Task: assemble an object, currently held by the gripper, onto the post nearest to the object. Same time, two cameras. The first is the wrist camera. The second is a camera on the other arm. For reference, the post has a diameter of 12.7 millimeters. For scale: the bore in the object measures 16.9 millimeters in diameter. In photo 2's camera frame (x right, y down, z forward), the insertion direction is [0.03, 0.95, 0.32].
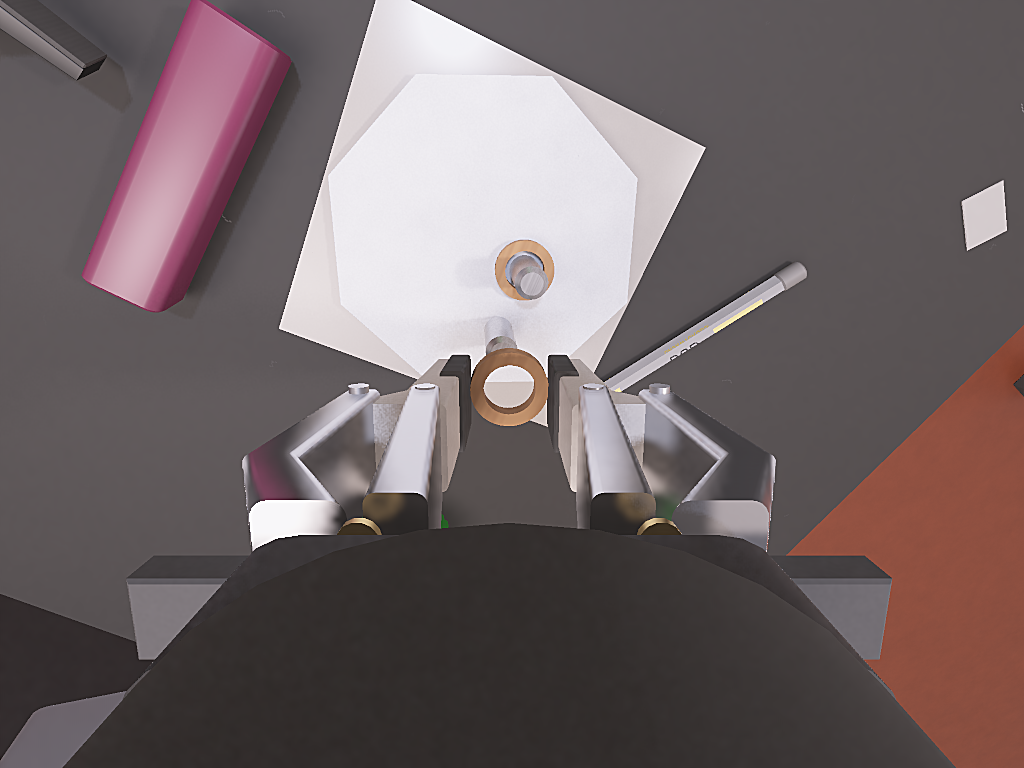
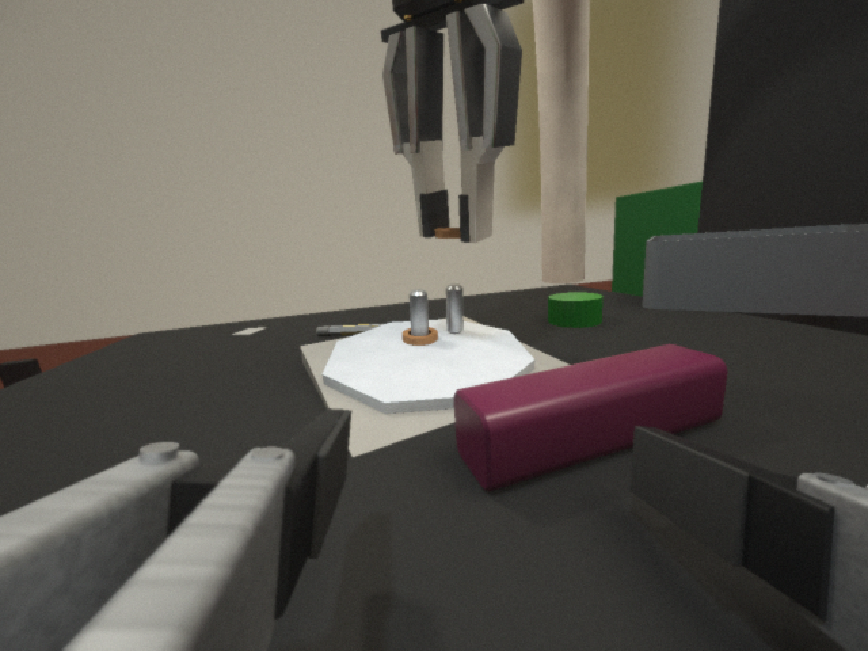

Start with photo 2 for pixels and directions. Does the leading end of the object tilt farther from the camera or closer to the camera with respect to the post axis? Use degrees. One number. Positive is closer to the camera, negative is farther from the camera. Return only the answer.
0
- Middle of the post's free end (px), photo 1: (502, 353)
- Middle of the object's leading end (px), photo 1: (508, 384)
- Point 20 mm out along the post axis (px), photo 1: (504, 370)
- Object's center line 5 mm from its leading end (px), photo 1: (509, 389)
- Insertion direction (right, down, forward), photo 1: [-0.06, -0.34, 0.94]
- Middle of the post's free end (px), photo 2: (454, 285)
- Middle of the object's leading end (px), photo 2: (453, 237)
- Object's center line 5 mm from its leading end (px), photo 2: (453, 229)
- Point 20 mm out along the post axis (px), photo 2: (454, 257)
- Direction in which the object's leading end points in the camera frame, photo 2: [0.03, 0.95, 0.32]
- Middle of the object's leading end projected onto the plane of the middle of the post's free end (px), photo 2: (454, 285)
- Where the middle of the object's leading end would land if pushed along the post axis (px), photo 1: (503, 353)
